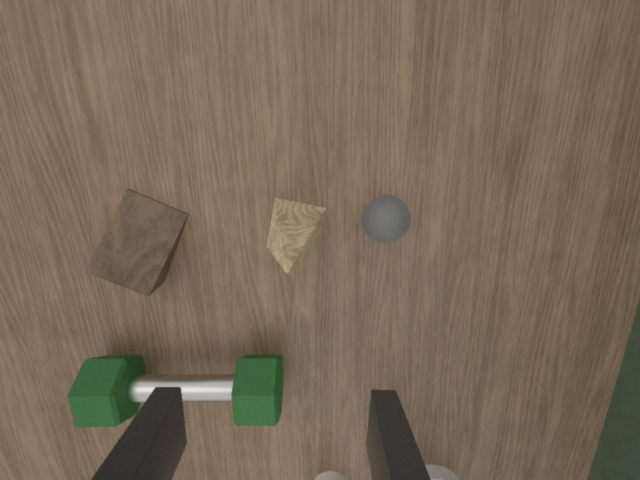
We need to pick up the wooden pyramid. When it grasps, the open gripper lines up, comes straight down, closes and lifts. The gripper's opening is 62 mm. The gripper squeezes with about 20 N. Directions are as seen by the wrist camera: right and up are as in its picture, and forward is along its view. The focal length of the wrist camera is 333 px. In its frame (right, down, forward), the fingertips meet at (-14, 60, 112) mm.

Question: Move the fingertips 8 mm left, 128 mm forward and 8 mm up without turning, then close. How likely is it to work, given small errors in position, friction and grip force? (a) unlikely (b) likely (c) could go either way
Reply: a
